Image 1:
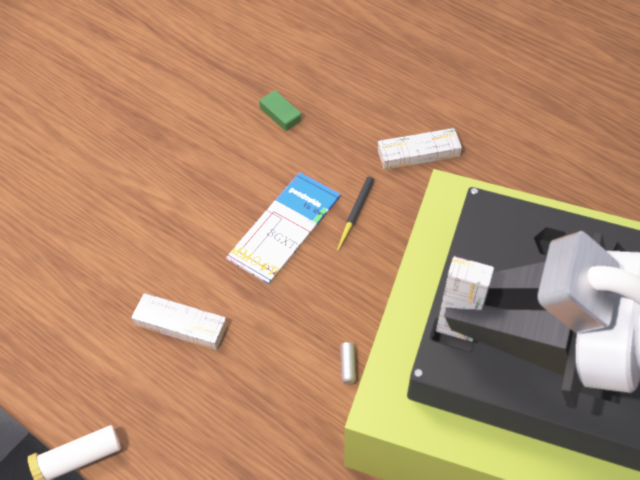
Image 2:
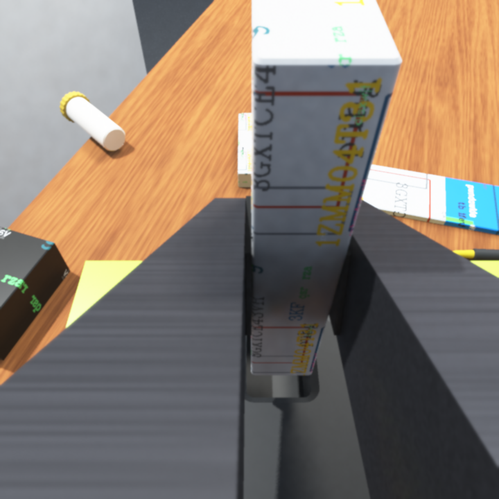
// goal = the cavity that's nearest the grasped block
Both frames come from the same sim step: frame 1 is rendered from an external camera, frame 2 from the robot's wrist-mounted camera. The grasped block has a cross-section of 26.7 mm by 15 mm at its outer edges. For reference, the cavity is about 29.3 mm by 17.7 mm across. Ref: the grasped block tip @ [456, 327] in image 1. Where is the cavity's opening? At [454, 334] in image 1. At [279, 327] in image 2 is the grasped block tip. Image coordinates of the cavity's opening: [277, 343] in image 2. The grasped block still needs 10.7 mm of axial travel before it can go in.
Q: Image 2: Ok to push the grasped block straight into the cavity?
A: Yes. It's lined up and straight, so push it straight in.
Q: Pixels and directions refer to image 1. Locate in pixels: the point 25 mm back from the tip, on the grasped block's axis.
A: [460, 311]
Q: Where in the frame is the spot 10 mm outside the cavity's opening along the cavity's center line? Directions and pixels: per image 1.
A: [455, 328]
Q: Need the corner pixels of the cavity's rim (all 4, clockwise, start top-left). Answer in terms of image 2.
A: [246, 299], [303, 299], [312, 394], [245, 394]
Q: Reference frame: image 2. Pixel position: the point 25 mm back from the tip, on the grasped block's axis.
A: [285, 272]
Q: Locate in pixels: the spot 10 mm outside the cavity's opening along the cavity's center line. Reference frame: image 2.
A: [278, 326]
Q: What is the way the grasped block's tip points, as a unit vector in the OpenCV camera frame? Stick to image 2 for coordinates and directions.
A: [0.00, 0.62, 0.78]
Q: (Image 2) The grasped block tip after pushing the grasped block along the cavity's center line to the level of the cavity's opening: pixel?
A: [277, 345]
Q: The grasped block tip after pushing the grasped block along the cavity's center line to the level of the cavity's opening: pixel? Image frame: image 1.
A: [454, 334]
